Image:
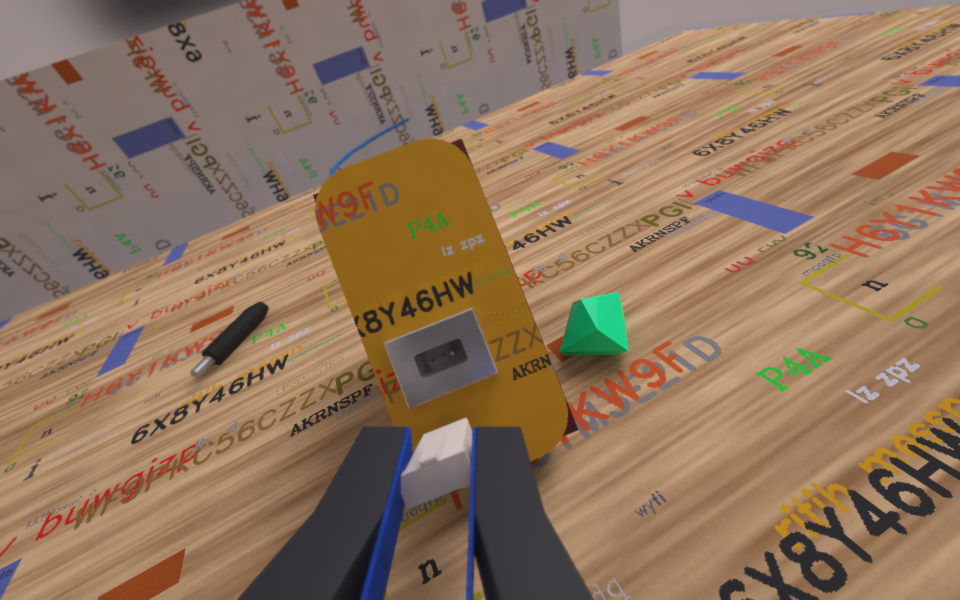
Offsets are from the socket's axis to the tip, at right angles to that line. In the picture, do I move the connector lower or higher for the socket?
Move it higher in the picture.
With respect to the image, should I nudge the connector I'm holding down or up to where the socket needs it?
up
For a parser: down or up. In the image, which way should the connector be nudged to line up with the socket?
up
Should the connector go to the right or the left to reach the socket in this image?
The left
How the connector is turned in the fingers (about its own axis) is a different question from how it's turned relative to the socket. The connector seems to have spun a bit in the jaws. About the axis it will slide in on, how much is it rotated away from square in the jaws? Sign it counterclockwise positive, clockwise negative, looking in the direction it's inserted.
21.3°
